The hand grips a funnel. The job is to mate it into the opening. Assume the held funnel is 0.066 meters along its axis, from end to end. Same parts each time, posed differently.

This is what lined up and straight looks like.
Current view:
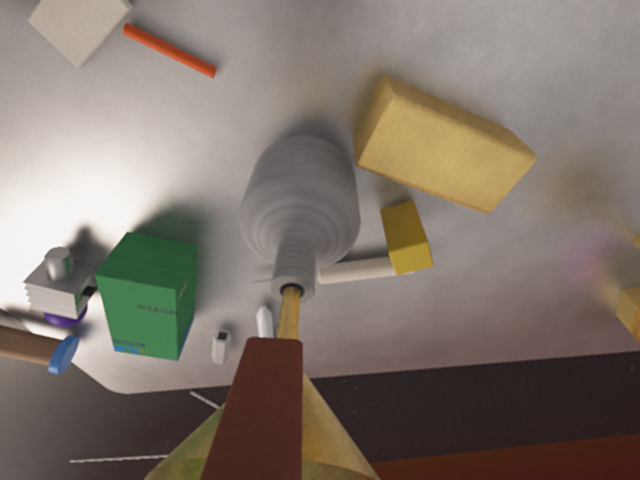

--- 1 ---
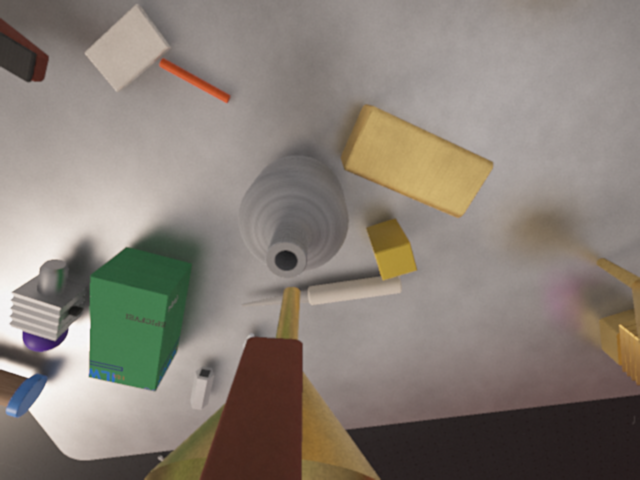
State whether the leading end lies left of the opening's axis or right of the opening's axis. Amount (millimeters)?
3.9 mm right
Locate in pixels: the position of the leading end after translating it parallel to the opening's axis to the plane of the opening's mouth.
(294, 273)

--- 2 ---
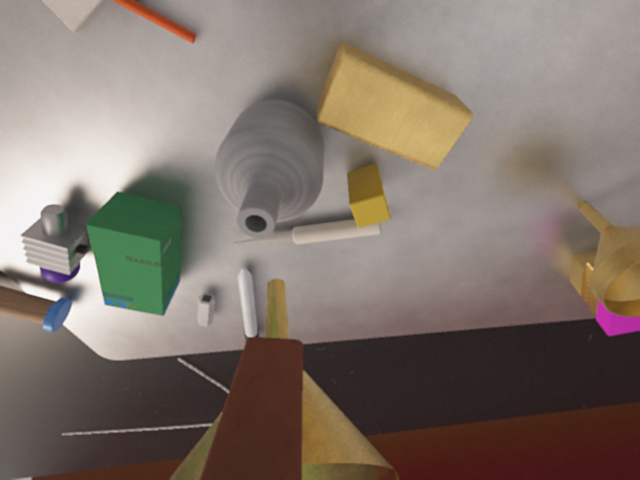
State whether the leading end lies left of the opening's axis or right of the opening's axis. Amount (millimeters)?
11.9 mm right
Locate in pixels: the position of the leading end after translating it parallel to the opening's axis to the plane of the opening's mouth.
(285, 229)
